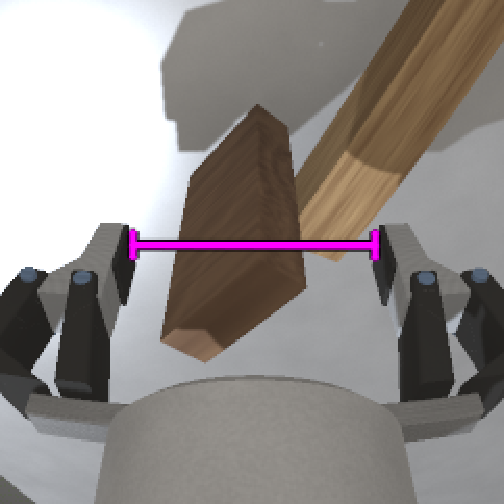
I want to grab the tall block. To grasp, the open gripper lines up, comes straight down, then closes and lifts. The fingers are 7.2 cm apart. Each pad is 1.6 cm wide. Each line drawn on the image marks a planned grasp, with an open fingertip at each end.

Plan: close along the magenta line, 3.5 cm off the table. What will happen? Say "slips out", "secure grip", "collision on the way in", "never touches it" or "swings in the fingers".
secure grip
